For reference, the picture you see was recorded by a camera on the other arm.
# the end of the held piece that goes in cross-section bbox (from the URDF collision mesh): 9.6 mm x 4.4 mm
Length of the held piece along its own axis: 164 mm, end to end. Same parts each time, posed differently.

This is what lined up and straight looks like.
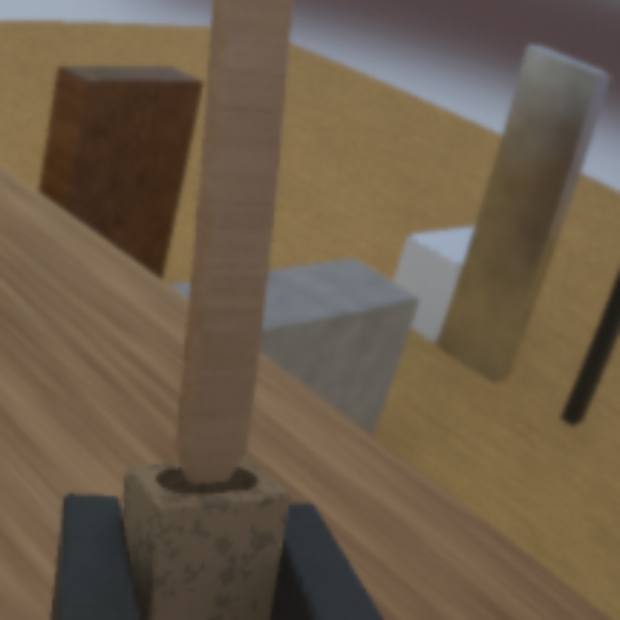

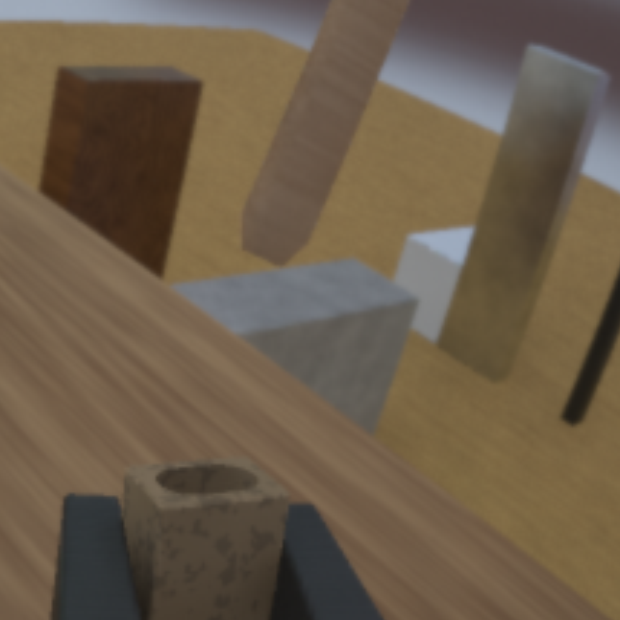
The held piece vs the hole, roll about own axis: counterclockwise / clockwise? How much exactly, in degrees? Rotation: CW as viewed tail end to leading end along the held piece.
counterclockwise, 1 degree
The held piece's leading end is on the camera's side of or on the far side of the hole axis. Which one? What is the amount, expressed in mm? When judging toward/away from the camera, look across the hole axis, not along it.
far side, 3.5 mm
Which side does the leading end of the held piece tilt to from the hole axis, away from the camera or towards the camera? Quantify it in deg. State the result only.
towards, 11 degrees
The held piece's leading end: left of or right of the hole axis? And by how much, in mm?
right, 3.5 mm
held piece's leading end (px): [261, 258]
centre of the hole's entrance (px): [207, 479]
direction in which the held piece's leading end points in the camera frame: [-0.39, 0.91, 0.13]
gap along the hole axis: 27.5 mm

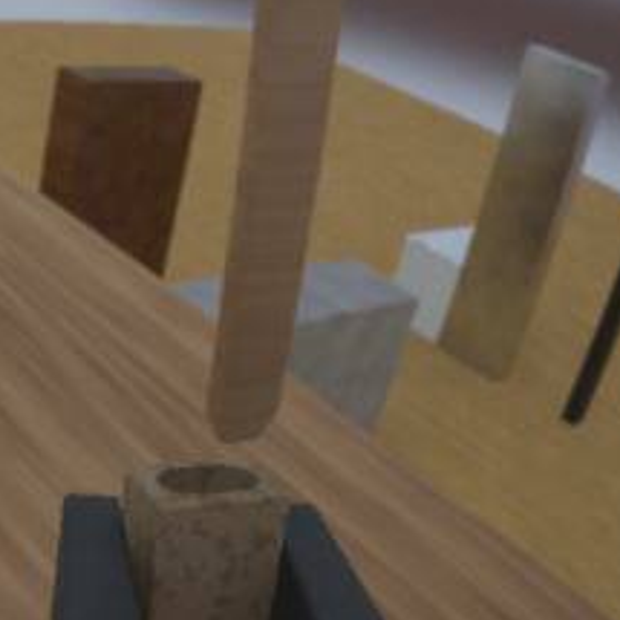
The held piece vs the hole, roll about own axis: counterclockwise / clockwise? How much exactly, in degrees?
0 degrees
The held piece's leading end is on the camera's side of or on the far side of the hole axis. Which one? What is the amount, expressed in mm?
far side, 1.7 mm
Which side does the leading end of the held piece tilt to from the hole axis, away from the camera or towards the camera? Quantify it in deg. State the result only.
away, 15 degrees
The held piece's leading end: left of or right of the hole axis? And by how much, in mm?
right, 3.1 mm
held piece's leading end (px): [238, 435]
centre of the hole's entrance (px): [207, 479]
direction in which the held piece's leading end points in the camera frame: [-0.04, 0.86, 0.51]
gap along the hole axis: 5.6 mm

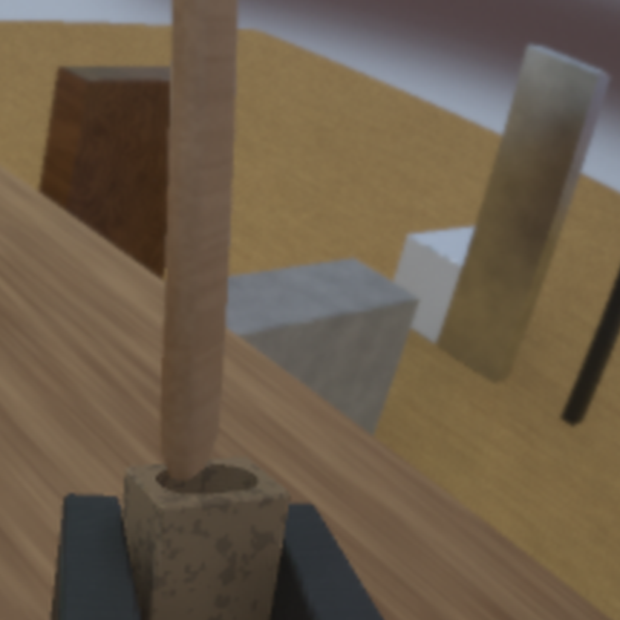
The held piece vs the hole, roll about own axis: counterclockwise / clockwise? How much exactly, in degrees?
counterclockwise, 39 degrees
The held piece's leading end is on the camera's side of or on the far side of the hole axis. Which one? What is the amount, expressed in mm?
camera's side, 11.0 mm
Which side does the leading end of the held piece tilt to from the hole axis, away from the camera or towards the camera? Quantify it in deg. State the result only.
away, 2 degrees
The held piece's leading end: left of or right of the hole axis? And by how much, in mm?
left, 2.5 mm
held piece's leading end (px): [187, 470]
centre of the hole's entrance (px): [207, 479]
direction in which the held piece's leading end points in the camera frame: [0.00, 0.95, 0.30]
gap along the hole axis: 5.6 mm

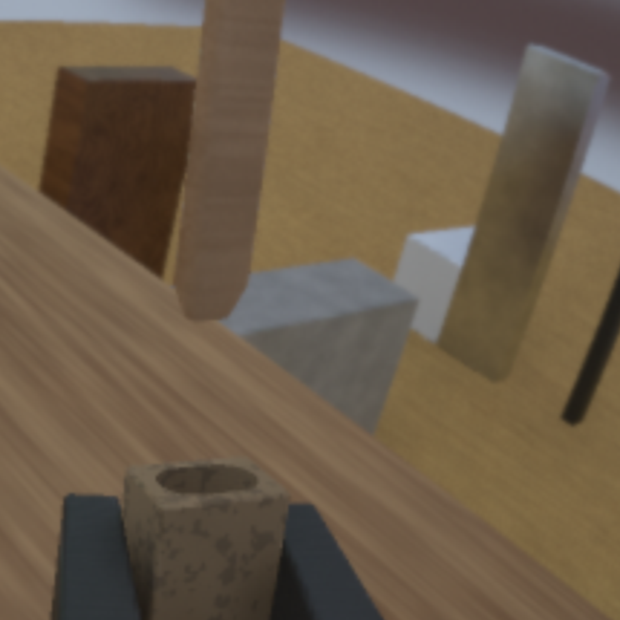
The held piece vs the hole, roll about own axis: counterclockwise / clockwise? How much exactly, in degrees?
counterclockwise, 8 degrees
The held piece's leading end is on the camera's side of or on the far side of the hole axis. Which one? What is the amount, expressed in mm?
camera's side, 1.1 mm
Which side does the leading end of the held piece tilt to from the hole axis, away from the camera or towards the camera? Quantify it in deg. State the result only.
away, 5 degrees
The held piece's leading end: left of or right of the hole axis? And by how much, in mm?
left, 2.2 mm
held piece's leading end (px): [206, 316]
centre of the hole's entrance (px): [207, 479]
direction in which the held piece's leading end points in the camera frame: [-0.08, 0.93, 0.36]
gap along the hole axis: 20.9 mm
